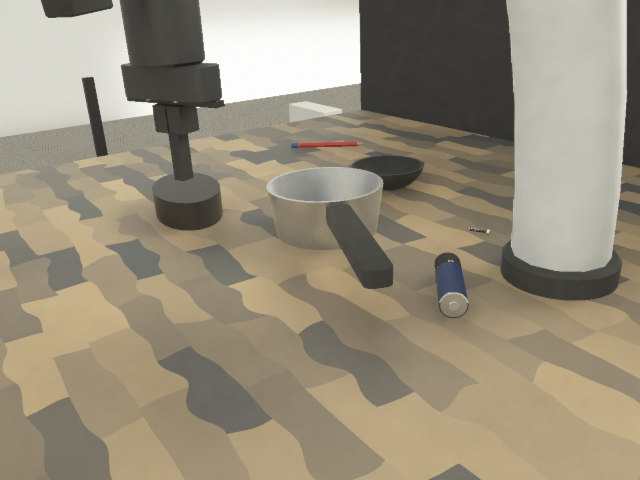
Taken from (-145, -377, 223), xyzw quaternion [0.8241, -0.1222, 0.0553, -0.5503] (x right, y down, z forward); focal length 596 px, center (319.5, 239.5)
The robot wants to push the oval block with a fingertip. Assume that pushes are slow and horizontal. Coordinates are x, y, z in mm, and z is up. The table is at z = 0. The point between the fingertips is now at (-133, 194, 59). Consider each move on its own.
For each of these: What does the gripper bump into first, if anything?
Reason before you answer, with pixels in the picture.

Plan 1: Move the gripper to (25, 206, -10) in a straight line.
Path of the gripper's tip: (184, 178) to (339, 219)
Height above the table: 59 mm to -10 mm
After 94 mm, a finger hits the pan at (279, 175).
Answer: The pan

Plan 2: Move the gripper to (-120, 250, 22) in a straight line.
Path of the gripper's tip: (184, 178) to (198, 196)
Height above the table: 59 mm to 22 mm
After 55 mm, a finger hits the oval block at (195, 195).
Answer: The oval block

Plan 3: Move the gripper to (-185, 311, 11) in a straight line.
Path of the gripper's tip: (184, 178) to (138, 196)
Height above the table: 59 mm to 11 mm
After 85 mm, a finger hits the oval block at (158, 188).
Answer: The oval block
